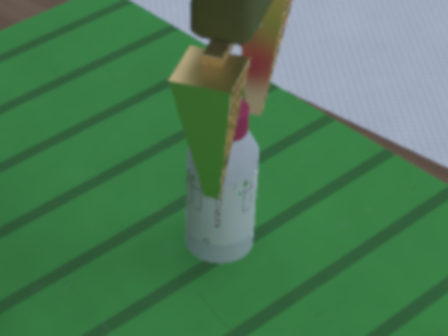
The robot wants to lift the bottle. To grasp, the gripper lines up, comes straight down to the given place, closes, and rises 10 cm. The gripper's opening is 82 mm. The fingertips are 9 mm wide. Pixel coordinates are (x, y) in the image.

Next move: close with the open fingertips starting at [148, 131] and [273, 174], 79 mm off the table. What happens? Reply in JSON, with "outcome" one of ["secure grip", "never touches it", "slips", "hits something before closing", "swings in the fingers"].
{"outcome": "slips"}
